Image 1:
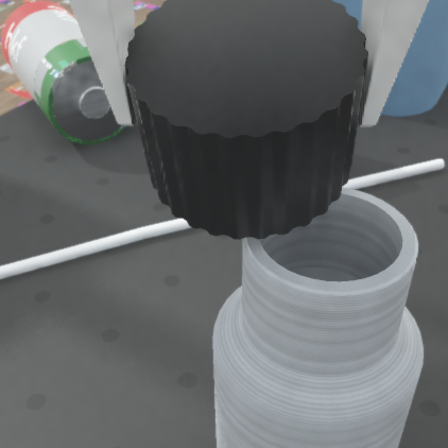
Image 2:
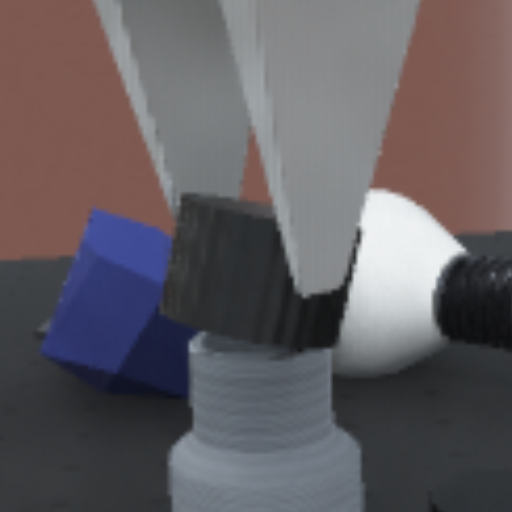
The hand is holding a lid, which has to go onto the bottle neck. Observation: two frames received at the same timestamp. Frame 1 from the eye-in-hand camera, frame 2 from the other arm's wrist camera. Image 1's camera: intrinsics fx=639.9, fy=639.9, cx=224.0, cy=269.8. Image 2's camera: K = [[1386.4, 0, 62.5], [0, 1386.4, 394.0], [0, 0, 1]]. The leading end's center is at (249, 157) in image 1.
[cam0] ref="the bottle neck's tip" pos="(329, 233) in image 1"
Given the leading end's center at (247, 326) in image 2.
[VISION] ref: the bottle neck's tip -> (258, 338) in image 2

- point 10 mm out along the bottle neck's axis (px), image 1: (336, 177)
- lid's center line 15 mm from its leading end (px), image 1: (246, 82)
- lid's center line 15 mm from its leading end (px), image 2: (265, 242)
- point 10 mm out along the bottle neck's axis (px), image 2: (256, 286)
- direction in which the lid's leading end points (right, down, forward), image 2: [-0.17, 0.96, 0.23]
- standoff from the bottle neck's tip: 6.9 mm
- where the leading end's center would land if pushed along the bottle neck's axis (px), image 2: (249, 364)
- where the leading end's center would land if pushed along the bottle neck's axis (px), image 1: (248, 193)
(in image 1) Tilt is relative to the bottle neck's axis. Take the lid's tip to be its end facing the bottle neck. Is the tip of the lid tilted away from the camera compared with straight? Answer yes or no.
yes
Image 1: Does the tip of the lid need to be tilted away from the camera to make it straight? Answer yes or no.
no
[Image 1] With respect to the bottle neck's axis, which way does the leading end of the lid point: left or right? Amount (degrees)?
1° right
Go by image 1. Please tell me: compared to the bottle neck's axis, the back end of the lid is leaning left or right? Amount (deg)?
1° left
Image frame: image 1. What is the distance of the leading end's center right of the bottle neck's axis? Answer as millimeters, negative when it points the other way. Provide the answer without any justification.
-13.1
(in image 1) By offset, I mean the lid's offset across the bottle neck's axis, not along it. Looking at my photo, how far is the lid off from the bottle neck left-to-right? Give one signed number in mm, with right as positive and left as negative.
-13.1 mm
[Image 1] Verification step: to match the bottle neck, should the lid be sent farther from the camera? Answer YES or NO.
NO
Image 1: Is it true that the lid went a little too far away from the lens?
Yes
